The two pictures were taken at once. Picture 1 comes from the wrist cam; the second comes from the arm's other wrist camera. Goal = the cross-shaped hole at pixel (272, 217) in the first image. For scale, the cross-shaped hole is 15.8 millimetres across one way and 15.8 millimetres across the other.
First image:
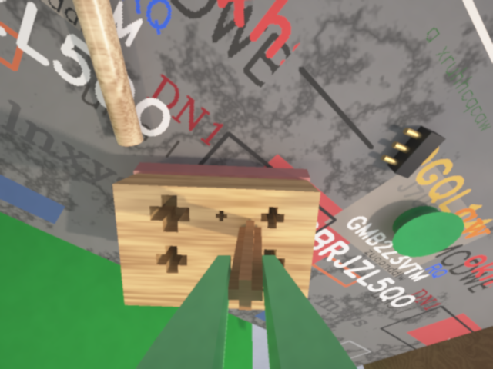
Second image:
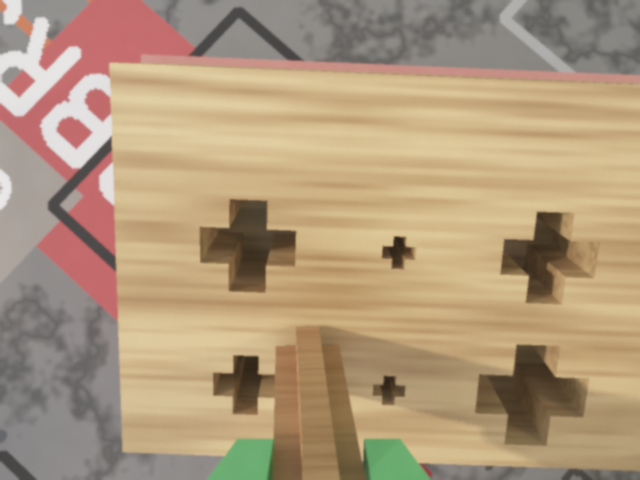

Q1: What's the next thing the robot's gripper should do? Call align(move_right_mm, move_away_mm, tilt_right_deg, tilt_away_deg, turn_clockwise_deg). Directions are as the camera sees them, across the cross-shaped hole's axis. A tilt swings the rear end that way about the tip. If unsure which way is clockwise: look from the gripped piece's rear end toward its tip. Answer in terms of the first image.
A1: align(16.2, -6.2, 3, 0, 2)
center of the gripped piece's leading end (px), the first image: (250, 230)
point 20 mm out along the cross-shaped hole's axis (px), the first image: (276, 230)
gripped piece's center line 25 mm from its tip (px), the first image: (248, 249)
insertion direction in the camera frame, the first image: [0.00, -0.25, 0.97]
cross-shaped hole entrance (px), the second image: (245, 385)
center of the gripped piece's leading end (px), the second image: (307, 355)
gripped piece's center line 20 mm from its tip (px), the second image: (310, 395)
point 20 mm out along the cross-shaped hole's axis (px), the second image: (235, 428)
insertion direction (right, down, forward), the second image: [0.00, -0.25, 0.97]
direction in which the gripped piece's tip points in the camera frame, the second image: [-0.05, -0.25, 0.97]
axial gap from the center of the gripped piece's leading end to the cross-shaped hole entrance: 1.7 mm
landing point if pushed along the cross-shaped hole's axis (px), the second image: (307, 352)
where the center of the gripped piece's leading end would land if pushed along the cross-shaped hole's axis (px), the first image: (250, 229)
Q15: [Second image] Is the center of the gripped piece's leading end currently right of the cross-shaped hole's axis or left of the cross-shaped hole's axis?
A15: right
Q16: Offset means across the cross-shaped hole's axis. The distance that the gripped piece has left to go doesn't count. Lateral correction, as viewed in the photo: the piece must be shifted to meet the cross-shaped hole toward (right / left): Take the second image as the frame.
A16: Left
